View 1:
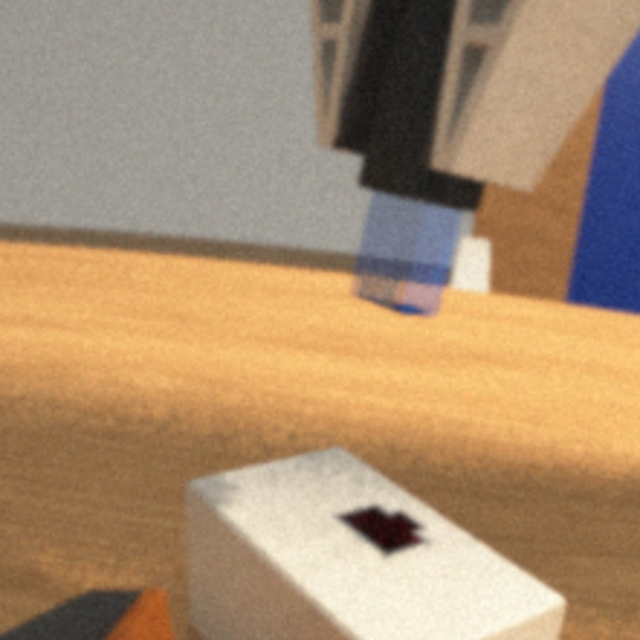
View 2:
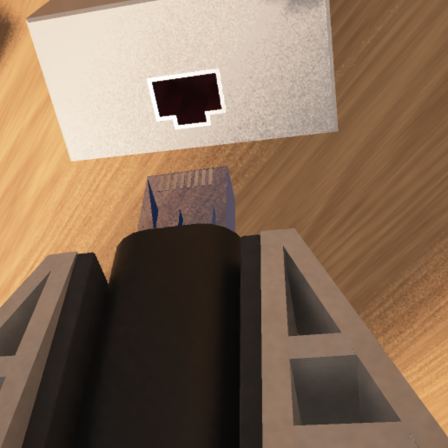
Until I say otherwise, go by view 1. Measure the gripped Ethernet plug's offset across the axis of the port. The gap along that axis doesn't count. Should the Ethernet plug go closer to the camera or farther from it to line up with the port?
Closer
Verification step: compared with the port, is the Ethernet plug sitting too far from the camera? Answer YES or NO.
YES
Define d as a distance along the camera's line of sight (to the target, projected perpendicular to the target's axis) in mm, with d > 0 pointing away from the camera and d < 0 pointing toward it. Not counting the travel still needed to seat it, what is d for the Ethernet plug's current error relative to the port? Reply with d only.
5.0
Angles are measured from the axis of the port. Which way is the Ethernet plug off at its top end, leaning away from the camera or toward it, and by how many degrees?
Away from the camera, 7°
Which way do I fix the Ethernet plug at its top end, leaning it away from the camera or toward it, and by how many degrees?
Toward the camera, 7°
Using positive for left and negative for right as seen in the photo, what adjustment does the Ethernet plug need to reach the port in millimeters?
-1.7 mm
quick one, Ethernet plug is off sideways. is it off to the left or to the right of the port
to the left
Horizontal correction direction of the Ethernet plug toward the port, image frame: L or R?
R
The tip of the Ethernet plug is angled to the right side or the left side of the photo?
It is angled to the left side.
